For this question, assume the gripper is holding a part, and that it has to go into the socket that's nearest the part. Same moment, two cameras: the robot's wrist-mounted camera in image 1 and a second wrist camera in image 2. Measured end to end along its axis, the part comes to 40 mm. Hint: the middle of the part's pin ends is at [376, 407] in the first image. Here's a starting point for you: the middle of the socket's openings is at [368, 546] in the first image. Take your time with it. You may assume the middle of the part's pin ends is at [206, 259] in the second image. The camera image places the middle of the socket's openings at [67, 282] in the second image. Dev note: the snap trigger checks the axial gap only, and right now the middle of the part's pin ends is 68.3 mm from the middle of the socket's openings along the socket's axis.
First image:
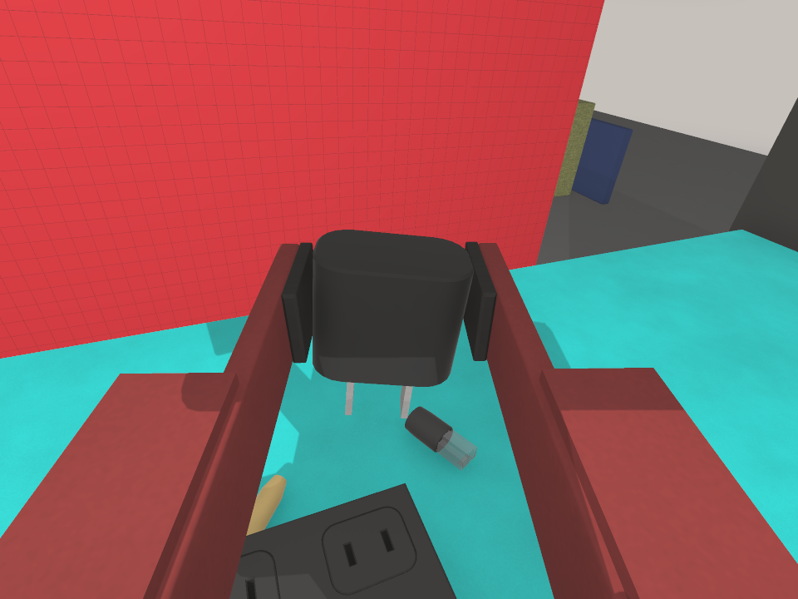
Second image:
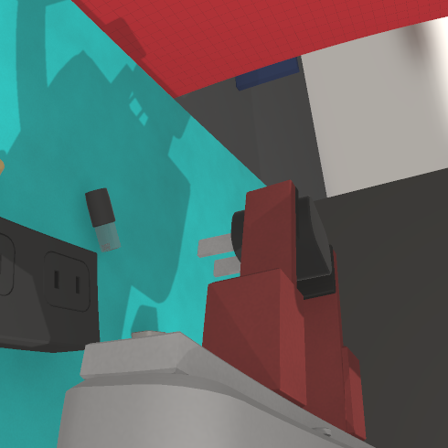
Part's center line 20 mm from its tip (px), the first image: [384, 339]
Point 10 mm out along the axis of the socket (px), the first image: [369, 530]
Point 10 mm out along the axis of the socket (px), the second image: [84, 278]
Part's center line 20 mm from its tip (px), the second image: [261, 248]
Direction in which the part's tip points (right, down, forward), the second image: [-0.97, 0.22, 0.13]
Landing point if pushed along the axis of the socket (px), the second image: [67, 288]
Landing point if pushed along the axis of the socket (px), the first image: [371, 555]

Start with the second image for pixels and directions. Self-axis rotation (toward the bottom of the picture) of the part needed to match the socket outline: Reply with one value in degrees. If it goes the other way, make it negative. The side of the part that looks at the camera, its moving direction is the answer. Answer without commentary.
20

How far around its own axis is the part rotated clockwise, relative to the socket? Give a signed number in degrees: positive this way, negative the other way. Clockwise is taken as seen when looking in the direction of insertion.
20

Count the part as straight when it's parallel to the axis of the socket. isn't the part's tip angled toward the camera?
yes

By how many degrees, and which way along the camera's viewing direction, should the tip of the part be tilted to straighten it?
3° away from the camera

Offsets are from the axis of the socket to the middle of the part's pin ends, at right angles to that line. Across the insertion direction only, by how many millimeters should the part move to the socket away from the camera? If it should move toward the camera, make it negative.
+1.1 mm

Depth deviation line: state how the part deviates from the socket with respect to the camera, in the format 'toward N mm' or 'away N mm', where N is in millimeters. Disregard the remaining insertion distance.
toward 1.1 mm

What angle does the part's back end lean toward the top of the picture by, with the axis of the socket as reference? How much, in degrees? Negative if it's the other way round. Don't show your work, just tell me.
-1

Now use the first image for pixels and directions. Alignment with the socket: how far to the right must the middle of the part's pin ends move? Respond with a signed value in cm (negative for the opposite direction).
-0.08
